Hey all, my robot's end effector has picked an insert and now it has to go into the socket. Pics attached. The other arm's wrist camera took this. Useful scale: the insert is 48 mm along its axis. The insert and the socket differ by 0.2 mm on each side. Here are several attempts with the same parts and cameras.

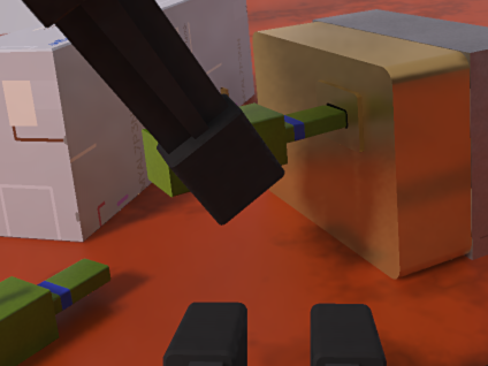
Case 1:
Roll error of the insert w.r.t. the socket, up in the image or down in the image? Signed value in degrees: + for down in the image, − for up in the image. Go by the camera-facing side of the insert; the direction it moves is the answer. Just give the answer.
0
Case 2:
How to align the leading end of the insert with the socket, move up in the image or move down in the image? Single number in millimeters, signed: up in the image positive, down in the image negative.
0
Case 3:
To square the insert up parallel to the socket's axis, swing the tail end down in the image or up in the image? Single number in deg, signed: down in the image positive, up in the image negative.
-1
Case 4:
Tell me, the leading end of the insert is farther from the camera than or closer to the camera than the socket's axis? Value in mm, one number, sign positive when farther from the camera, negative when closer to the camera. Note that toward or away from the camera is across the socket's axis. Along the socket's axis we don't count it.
0
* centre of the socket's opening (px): [336, 115]
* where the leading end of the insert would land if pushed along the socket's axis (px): [337, 115]
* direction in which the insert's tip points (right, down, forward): [0.86, -0.20, 0.48]

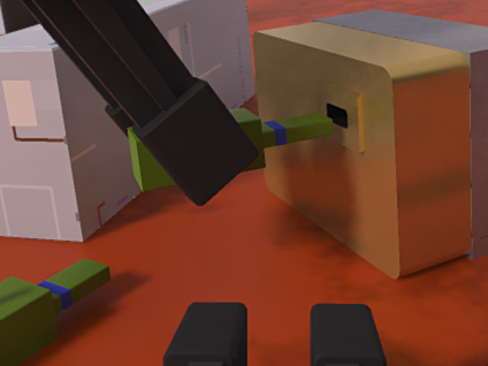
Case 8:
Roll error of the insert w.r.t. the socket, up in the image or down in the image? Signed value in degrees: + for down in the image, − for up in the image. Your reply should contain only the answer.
-3
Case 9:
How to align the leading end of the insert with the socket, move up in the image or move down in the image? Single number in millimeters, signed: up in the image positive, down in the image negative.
+1
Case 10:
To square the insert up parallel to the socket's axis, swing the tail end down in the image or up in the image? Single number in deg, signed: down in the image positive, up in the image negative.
+2
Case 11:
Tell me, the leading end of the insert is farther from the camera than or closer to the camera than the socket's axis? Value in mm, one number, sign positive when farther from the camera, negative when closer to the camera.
+1
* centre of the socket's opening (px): [336, 115]
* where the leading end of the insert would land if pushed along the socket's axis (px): [335, 121]
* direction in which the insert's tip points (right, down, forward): [0.94, -0.16, 0.30]

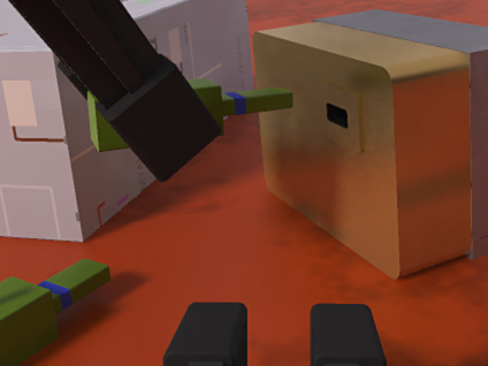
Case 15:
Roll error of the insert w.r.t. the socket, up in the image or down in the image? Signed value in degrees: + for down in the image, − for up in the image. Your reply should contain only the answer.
-3
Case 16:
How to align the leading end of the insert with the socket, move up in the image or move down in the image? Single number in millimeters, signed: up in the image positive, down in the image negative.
-7
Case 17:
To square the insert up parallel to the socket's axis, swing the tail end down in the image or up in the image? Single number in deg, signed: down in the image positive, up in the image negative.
+5
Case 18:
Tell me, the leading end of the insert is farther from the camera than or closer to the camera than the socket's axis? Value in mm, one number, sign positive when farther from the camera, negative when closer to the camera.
+6
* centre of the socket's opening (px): [336, 115]
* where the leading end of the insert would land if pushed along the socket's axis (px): [320, 90]
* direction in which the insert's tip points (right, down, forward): [0.93, -0.11, 0.34]

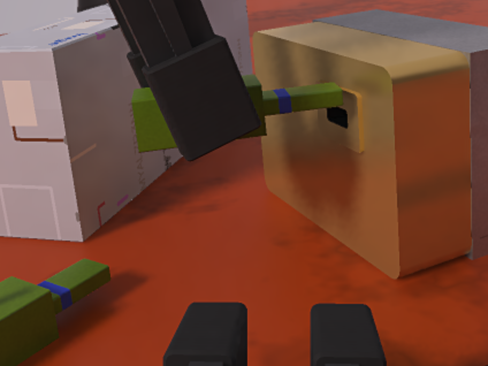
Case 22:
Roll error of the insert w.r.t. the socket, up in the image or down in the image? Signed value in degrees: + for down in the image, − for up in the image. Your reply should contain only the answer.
-3
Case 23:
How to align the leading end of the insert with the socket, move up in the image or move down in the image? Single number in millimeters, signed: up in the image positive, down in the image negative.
-5
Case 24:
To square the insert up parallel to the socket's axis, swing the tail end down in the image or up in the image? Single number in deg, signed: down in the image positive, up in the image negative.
+5
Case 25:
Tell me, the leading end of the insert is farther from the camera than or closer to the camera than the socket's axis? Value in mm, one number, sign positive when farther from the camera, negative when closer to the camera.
-8
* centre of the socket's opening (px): [336, 115]
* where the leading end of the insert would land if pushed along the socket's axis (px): [348, 91]
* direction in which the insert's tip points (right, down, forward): [0.98, -0.13, 0.12]

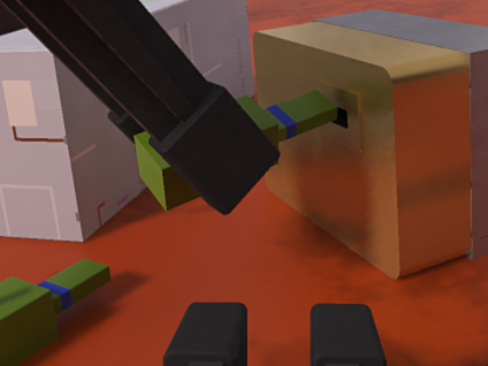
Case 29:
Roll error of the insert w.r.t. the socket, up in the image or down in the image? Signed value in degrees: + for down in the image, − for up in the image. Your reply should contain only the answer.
+19
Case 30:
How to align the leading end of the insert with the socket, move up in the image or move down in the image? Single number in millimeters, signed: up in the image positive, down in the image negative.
-3
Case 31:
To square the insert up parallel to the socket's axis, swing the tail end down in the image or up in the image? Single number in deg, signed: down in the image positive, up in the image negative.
-8
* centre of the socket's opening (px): [336, 115]
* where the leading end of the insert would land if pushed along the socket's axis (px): [334, 102]
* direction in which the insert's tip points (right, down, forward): [0.84, -0.31, 0.45]
